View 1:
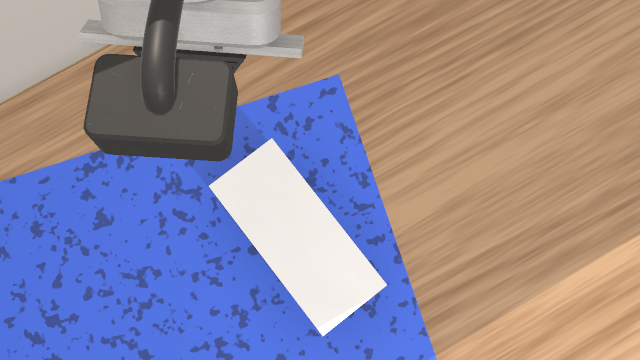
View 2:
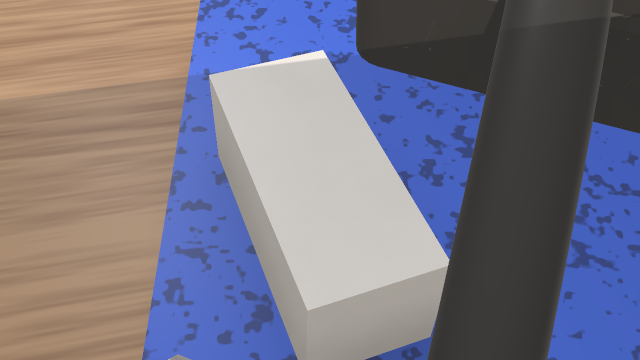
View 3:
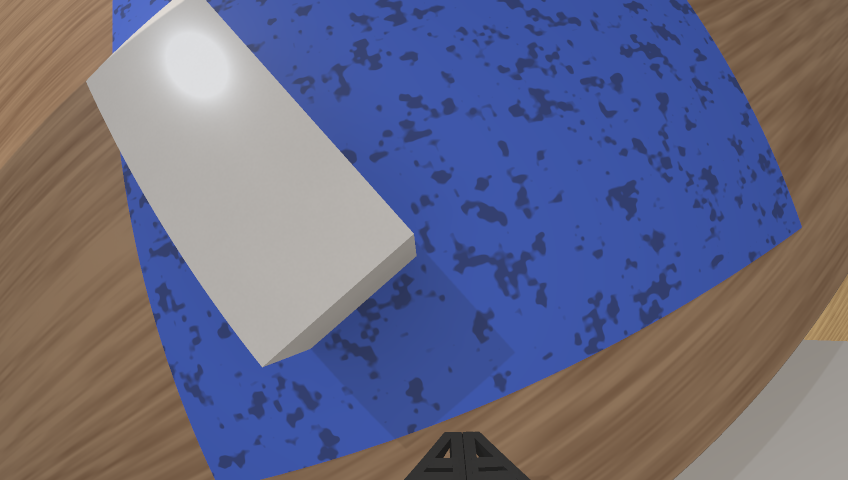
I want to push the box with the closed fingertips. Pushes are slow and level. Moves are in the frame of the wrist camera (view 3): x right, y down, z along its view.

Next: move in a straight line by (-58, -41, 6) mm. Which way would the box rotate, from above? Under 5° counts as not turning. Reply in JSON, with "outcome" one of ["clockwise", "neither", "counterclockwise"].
{"outcome": "clockwise"}

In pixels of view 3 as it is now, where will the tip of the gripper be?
(233, 266)

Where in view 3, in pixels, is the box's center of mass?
(240, 164)

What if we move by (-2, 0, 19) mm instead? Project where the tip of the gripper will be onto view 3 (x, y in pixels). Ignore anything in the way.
(447, 407)
